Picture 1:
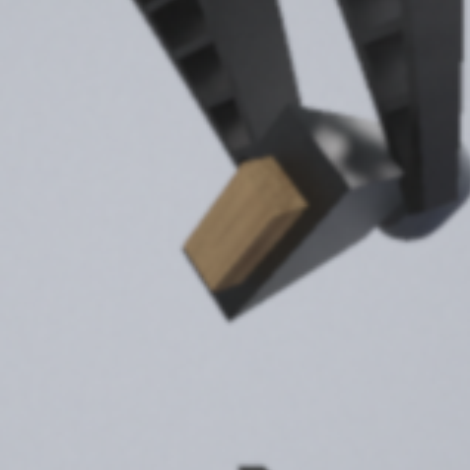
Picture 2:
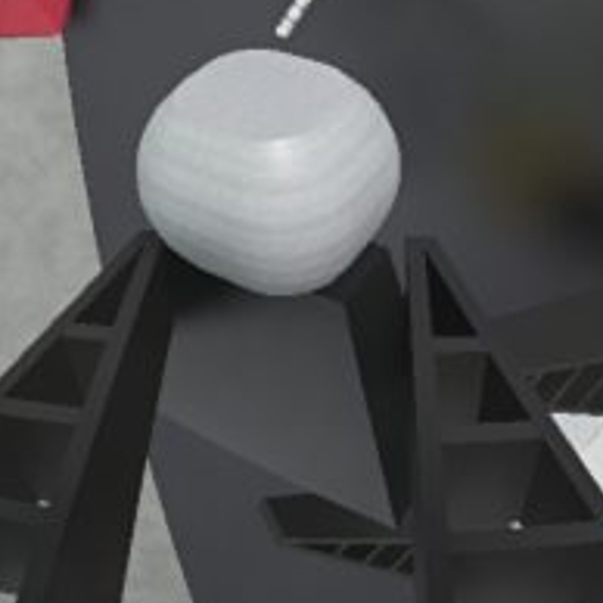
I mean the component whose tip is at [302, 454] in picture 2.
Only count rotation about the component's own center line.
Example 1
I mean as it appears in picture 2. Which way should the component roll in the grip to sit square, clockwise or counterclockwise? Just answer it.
Counterclockwise

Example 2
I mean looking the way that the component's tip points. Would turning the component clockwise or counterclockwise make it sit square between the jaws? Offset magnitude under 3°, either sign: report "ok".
Counterclockwise

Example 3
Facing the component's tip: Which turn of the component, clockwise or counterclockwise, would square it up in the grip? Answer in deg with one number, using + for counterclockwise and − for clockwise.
-28

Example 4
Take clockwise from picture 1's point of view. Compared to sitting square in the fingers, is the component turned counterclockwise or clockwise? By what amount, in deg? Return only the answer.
Counterclockwise, 28°
